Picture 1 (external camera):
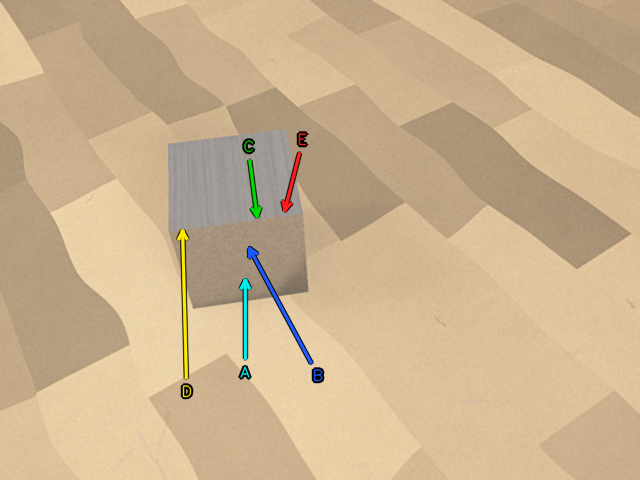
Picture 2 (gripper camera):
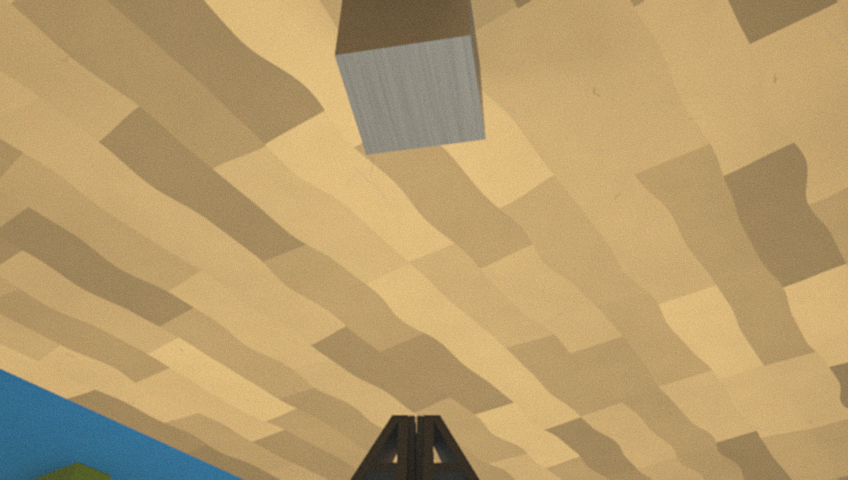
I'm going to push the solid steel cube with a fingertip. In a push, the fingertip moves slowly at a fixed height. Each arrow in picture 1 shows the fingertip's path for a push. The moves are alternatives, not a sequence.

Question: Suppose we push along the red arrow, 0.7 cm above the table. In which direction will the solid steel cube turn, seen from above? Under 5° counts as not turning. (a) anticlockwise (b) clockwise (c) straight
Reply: b

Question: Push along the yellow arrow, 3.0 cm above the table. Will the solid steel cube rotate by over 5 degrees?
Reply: Yes.
